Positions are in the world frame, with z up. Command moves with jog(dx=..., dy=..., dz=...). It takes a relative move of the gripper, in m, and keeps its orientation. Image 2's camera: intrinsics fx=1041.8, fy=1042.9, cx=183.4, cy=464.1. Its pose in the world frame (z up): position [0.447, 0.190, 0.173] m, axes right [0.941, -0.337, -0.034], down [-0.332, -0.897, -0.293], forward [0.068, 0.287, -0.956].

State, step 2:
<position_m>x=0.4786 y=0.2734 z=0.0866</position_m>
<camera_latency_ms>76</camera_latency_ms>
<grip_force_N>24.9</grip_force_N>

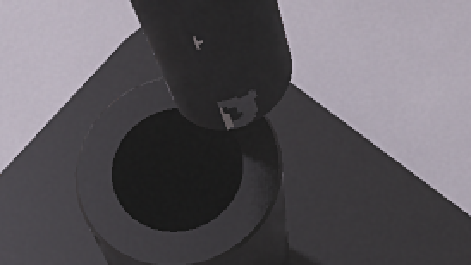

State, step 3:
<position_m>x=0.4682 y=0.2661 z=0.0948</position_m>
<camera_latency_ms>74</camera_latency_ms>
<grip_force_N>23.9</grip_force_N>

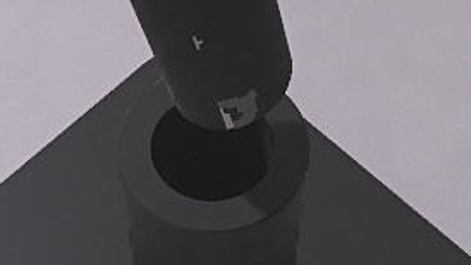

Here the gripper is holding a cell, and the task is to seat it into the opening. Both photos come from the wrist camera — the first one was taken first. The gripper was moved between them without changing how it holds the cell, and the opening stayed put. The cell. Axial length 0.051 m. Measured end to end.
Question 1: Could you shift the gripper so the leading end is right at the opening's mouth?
jog(dx=-0.0030, dy=-0.0015, dz=-0.0098)

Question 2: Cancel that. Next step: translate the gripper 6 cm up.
jog(dx=0.0000, dy=0.0000, dz=0.0600)

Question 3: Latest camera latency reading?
74 ms
